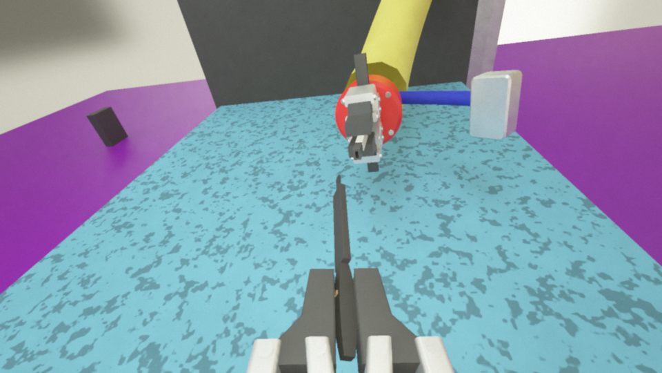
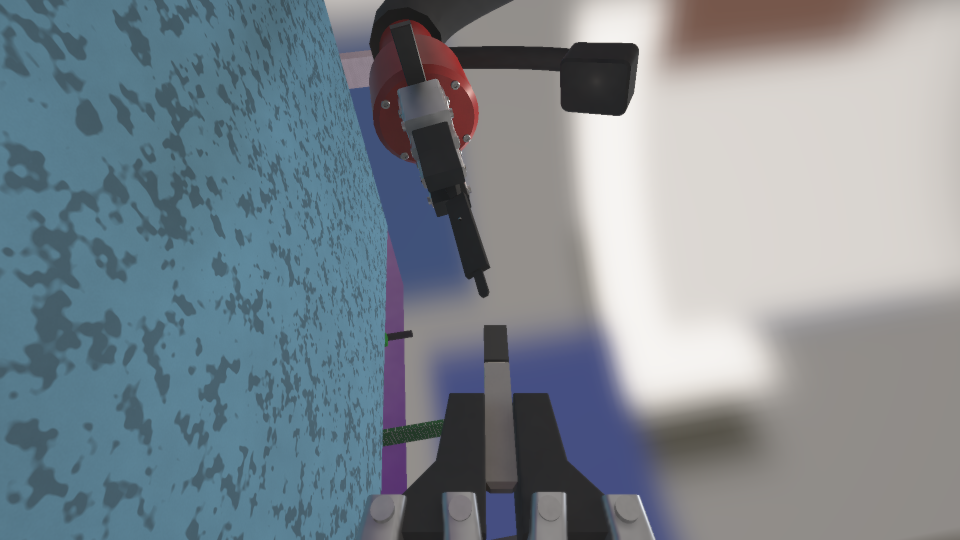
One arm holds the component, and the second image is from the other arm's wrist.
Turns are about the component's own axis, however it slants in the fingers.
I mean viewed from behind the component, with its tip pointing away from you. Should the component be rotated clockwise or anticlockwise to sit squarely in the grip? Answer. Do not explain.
anticlockwise

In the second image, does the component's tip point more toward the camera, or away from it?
toward
